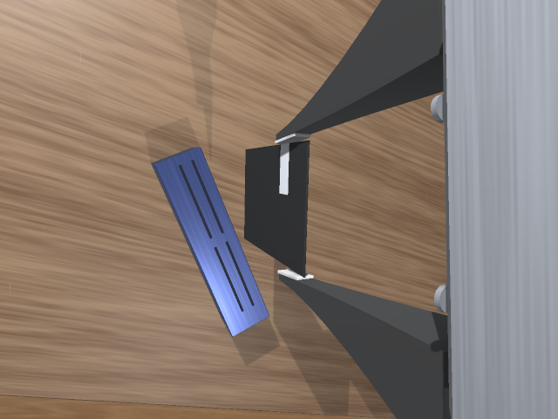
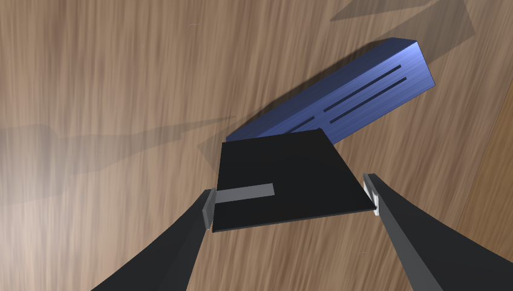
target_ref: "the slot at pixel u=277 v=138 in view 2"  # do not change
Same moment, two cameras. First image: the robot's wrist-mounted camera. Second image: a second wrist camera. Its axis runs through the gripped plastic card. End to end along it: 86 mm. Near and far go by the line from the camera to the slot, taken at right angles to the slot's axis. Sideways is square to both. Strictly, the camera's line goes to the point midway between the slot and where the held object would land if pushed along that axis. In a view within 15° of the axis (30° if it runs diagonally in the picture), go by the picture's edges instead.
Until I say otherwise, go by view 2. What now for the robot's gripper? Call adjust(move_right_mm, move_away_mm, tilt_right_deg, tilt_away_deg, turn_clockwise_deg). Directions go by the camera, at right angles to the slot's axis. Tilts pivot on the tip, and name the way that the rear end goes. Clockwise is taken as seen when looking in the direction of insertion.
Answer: adjust(2.3, 16.1, 2, 0, -23)
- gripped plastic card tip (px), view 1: (245, 194)
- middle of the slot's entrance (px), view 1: (208, 197)
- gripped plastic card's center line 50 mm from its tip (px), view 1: (274, 201)
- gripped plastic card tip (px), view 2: (271, 136)
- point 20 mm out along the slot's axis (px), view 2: (281, 149)
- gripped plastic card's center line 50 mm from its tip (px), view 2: (282, 174)
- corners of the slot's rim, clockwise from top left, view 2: (240, 158), (313, 116), (314, 118), (242, 161)
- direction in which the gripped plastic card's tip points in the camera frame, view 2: [-0.05, -0.35, 0.94]
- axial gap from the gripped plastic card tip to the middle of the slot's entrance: 38.1 mm
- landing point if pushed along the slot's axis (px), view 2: (264, 118)
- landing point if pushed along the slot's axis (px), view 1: (229, 188)
